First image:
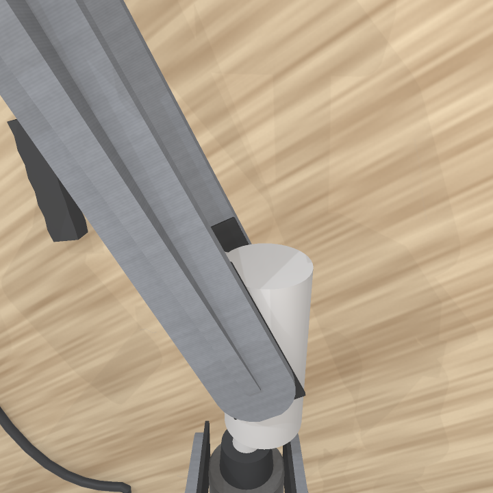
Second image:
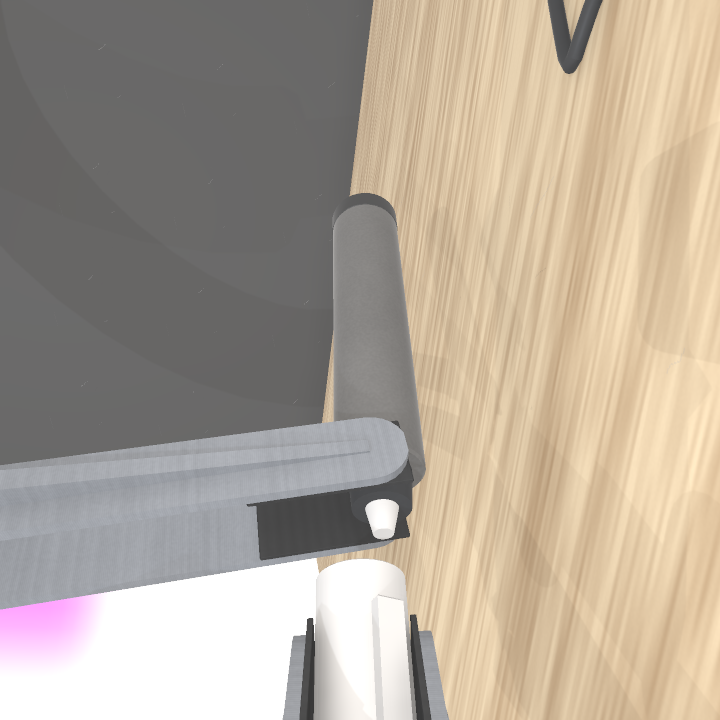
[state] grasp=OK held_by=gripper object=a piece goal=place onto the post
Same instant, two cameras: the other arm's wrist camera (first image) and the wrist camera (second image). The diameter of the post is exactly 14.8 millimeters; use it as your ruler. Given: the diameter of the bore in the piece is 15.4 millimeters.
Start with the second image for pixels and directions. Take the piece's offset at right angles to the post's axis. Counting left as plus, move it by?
-5.3 mm

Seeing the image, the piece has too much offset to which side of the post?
The left

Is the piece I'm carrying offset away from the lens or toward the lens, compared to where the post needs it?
It's offset away from the lens.

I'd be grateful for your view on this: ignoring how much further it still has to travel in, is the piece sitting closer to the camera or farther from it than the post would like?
farther

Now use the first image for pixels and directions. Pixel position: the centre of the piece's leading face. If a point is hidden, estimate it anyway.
[262, 417]

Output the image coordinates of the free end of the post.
[246, 424]

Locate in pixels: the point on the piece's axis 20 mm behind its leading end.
[264, 352]

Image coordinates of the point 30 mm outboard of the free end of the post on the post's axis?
[246, 331]

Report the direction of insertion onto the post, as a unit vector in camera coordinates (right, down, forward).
[0.00, 0.89, 0.46]

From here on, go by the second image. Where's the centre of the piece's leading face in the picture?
[360, 579]

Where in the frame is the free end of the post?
[383, 533]

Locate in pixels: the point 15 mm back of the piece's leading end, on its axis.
[363, 653]

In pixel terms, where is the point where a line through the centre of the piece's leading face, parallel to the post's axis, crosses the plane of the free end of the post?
[359, 544]

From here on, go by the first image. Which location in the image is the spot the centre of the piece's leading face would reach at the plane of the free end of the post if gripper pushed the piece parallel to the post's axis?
[262, 441]

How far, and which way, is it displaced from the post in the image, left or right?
4.1 mm right

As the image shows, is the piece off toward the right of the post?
Yes
